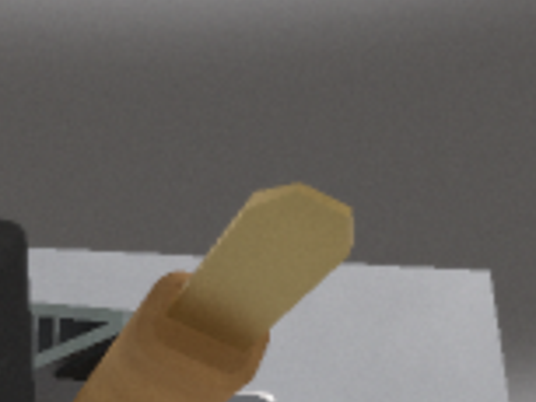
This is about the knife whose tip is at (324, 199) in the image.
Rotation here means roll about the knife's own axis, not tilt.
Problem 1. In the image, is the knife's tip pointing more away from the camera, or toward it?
toward

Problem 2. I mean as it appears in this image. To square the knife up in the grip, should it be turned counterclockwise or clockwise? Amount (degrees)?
counterclockwise, 23°

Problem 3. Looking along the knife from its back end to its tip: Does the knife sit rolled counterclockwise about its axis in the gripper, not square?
yes

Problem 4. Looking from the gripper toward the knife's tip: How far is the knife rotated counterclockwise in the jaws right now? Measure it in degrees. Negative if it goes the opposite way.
23

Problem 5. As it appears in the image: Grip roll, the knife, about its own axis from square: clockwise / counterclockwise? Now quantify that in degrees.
clockwise, 23°
